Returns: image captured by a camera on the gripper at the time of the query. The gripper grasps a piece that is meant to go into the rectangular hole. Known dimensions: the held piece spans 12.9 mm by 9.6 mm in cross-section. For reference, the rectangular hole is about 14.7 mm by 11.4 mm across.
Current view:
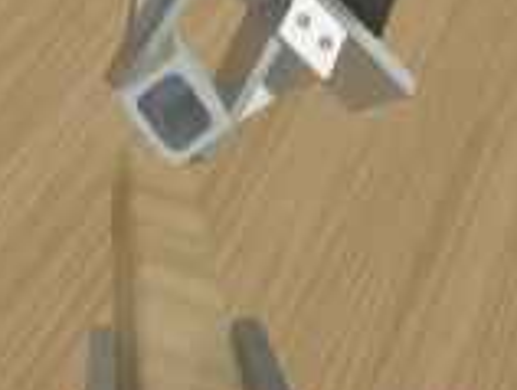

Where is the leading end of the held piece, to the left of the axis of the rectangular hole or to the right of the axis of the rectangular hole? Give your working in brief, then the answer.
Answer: Tip at (150, 182), rectangular hole at (174, 113)
Gap along the axis ≈ 27.0 mm
Pushed straight in, it lands at (145, 138)
Its miss has a component of 34.0 px to the left
Scale that way ≈ 4.81 px/mm
Offset = 34.0 / 4.81 = 7.1 mm
Answer: Left
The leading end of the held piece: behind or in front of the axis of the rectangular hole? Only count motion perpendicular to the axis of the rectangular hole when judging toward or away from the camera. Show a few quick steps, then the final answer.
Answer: Tip at (150, 182), rectangular hole at (174, 113)
Gap along the axis ≈ 27.0 mm
Pushed straight in, it lands at (145, 138)
Its miss has a component of 18.9 px away from the viewer
Scale that way ≈ 4.75 px/mm
Offset = 18.9 / 4.75 = 4.0 mm
Answer: Behind
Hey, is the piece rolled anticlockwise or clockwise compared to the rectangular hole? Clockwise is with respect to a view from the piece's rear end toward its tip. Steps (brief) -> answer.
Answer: Across its tip, its midline runs from (117, 170) to (184, 193)
Matched to the rectangular hole, that would run from (129, 154) to (172, 209)
So it's rolled about 33° anticlockwise
Answer: Anticlockwise
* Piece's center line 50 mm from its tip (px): (167, 309)
